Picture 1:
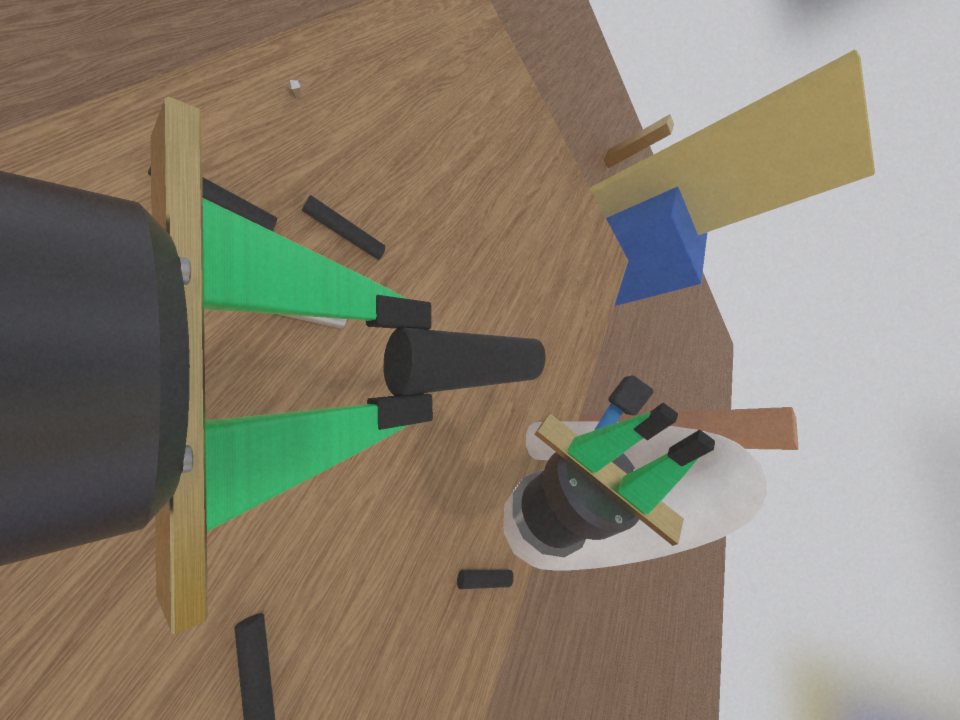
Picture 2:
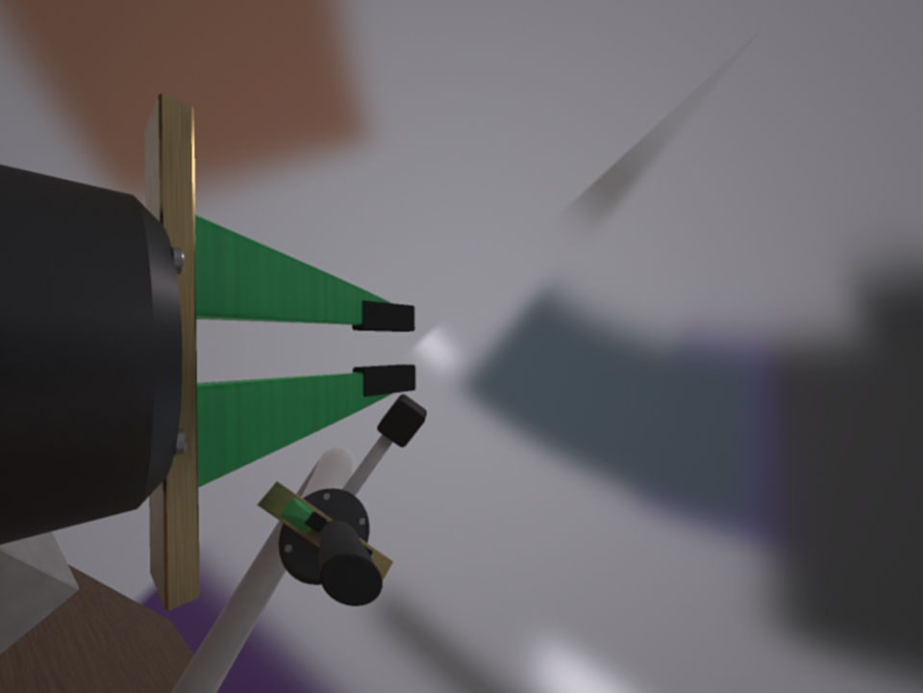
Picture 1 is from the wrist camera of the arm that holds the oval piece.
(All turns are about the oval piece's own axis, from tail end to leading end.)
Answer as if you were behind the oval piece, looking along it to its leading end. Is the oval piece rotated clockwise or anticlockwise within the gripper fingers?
Clockwise

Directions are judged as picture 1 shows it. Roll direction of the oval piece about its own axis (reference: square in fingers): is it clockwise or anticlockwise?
Clockwise
